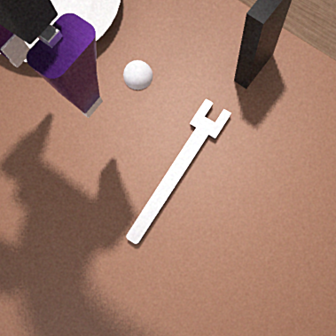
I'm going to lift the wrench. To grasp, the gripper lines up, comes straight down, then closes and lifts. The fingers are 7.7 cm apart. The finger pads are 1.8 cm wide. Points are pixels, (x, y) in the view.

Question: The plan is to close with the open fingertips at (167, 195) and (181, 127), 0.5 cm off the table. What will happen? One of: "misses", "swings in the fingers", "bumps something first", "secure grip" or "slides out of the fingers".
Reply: bumps something first
